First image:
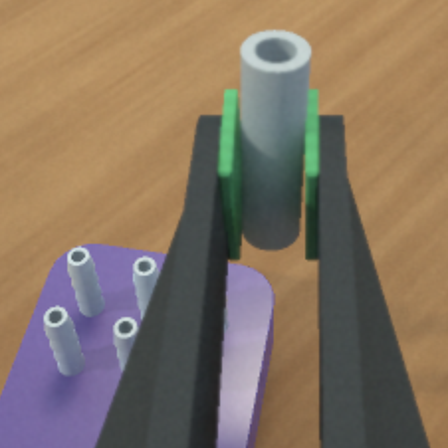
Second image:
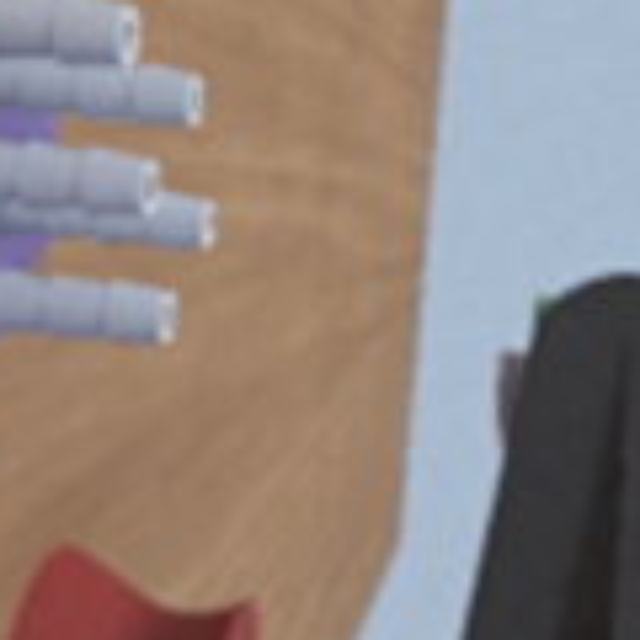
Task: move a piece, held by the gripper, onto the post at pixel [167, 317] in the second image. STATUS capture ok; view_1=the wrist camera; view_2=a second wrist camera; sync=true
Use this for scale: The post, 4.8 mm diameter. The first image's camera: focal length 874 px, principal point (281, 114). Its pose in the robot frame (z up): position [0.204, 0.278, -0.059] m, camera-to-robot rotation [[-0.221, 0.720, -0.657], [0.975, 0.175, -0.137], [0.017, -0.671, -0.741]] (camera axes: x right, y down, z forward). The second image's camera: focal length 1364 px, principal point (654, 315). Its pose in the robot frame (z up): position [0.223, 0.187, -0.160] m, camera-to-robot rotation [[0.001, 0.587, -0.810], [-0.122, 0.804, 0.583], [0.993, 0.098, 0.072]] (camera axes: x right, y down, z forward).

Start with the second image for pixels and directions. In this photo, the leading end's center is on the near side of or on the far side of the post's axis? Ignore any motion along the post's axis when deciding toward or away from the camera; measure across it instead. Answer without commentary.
far side
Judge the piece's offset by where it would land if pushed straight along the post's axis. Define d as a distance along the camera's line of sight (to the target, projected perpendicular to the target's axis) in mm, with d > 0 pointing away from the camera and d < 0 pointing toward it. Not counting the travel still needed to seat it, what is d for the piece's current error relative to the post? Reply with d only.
11.8
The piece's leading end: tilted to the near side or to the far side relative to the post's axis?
near side
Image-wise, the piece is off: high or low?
Low
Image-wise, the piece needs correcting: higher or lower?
Higher
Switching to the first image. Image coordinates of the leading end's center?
(270, 229)
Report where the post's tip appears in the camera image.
(196, 338)
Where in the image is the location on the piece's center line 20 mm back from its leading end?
(273, 125)
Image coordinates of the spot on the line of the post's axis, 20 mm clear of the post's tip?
(188, 272)
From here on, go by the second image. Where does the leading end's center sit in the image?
(499, 400)
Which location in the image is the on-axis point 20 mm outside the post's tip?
(433, 343)
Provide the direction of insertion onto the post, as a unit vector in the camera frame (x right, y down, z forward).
[-0.99, -0.10, -0.07]
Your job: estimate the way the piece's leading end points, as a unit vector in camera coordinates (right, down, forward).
[-0.99, -0.01, -0.17]
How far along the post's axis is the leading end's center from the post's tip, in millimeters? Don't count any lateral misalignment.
25.0 mm
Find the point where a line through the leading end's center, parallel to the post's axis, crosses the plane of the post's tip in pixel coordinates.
(201, 372)
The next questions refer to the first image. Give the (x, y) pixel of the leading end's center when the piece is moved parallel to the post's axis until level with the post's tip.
(269, 316)
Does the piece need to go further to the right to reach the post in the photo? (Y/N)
N
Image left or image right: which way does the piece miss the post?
Image right
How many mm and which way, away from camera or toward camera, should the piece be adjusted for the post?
3.2 mm toward the camera.
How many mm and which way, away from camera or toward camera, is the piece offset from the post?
3.2 mm away from the camera.
